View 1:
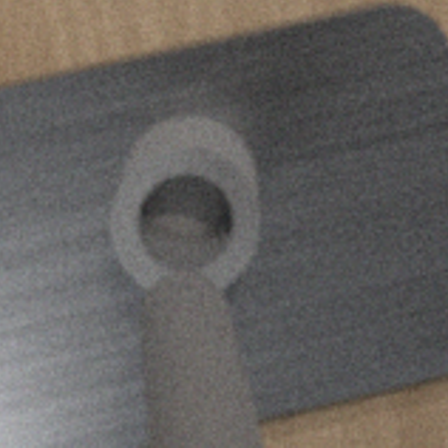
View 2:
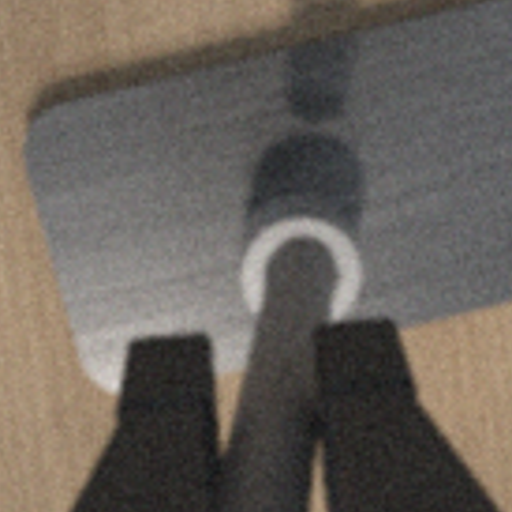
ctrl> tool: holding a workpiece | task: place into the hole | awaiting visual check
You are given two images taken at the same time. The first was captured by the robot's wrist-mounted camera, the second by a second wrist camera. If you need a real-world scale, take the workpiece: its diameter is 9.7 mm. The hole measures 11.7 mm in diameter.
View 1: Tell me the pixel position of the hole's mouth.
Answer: [185, 222]

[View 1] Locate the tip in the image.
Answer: [183, 314]

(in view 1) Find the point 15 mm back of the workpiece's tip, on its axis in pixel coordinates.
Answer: [195, 384]

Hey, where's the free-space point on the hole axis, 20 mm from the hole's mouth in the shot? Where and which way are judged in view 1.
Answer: [178, 297]

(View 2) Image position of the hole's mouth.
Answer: [301, 276]

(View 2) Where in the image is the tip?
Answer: [303, 267]

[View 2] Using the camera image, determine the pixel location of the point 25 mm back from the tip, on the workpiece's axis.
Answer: [291, 336]

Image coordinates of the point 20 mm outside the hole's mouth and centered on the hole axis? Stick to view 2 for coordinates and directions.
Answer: [309, 324]

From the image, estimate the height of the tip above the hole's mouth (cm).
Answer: 1.18

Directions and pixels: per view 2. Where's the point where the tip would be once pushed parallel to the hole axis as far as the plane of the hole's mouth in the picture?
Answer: [299, 241]

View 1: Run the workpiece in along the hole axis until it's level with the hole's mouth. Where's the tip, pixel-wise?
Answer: [187, 269]

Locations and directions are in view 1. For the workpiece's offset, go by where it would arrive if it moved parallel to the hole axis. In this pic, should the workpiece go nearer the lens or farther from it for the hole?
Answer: Nearer

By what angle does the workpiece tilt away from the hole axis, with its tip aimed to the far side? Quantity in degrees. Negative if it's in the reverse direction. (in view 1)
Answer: 2

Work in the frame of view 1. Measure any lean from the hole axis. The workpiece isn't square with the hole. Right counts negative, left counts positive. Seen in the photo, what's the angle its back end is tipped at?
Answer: -7°

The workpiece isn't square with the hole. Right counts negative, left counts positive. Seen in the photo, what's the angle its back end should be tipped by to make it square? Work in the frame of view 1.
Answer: 7°

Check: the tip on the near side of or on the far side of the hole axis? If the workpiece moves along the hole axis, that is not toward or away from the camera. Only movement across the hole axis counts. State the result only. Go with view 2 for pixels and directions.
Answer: near side
